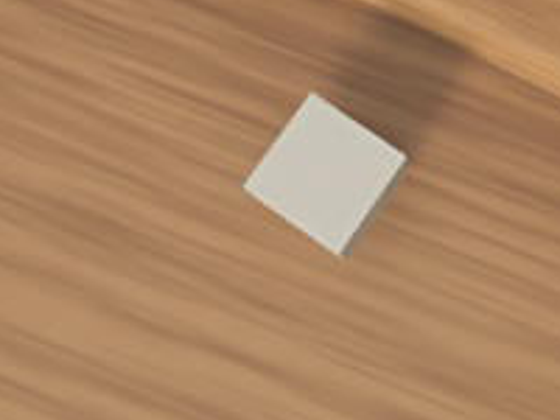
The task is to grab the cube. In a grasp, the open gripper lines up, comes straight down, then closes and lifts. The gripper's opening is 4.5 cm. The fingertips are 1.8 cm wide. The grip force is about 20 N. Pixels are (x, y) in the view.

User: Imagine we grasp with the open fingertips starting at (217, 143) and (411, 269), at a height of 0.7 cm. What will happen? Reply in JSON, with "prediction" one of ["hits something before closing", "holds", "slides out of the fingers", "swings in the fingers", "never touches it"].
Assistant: {"prediction": "holds"}
